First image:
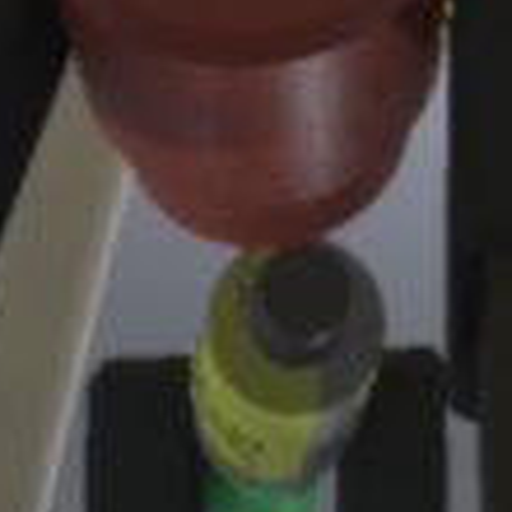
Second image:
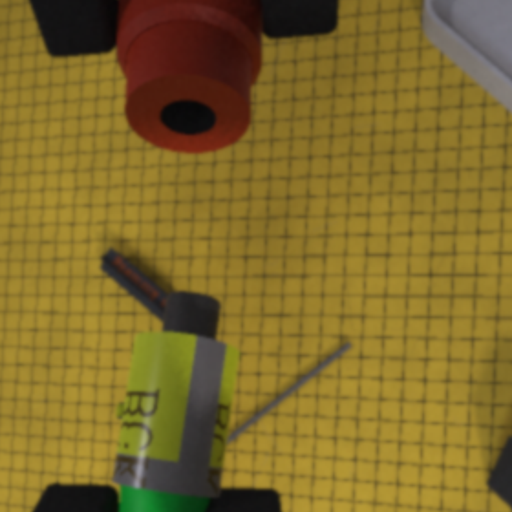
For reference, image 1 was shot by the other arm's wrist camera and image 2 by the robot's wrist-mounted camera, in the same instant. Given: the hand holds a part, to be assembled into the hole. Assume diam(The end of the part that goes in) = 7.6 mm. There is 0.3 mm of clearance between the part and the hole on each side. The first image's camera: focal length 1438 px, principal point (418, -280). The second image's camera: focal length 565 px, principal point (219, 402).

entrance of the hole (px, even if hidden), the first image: (268, 108)
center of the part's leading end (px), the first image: (304, 287)
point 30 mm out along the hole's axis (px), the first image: (283, 302)
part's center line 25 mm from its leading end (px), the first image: (277, 400)
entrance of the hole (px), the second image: (188, 118)
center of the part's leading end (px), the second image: (194, 299)
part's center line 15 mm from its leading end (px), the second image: (178, 407)
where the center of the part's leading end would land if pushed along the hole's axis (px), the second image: (199, 117)
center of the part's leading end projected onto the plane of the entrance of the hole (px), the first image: (295, 110)
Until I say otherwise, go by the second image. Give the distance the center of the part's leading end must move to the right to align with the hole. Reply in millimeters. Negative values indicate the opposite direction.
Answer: -2
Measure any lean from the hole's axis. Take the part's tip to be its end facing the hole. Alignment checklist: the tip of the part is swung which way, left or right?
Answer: right
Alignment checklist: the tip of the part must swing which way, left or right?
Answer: left
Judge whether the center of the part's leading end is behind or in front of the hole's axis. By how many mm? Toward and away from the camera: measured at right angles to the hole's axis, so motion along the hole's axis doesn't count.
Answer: 0 mm
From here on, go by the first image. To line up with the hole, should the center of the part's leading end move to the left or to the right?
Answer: left
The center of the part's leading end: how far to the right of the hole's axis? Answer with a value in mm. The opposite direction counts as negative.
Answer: 2
